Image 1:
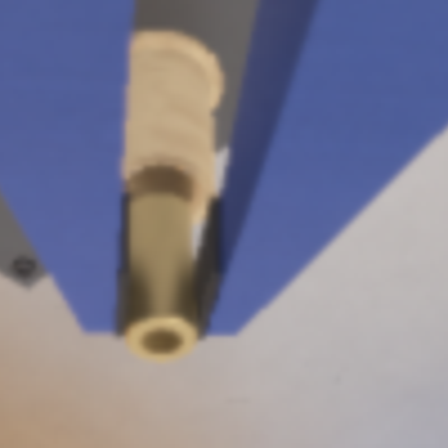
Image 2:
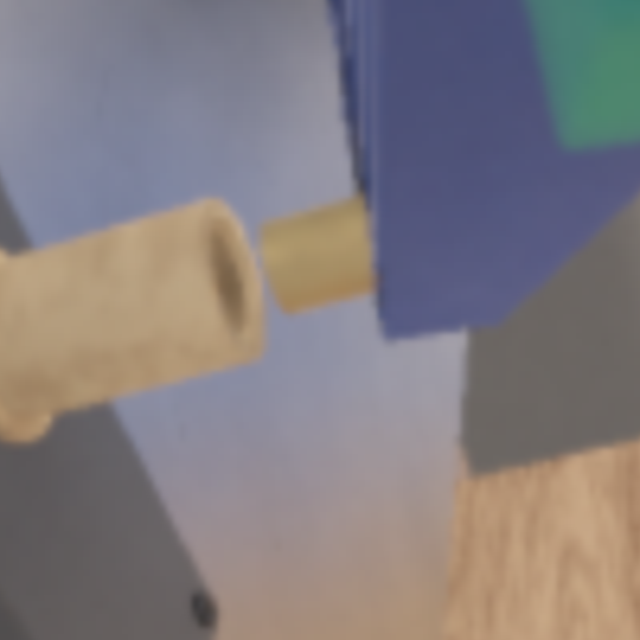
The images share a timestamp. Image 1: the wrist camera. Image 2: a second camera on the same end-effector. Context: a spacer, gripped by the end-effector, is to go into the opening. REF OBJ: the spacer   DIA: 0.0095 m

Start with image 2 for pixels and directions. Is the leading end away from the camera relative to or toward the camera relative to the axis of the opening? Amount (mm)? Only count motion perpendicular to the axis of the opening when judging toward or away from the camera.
0 mm

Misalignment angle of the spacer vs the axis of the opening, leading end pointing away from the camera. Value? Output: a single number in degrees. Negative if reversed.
0

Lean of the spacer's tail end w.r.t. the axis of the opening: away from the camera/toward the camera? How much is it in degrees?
0°
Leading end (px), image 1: (159, 217)
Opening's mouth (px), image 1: (159, 196)
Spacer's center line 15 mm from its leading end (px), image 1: (160, 296)
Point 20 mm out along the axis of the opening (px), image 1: (161, 300)
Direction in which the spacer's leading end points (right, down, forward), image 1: [0.00, -0.84, 0.54]
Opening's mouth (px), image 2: (235, 279)
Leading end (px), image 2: (277, 268)
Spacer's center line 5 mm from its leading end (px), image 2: (325, 255)
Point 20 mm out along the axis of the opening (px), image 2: (429, 227)
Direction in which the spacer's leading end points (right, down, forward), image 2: [-0.95, 0.23, 0.24]
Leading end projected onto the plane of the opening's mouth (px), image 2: (235, 279)
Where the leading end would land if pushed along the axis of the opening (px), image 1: (159, 195)
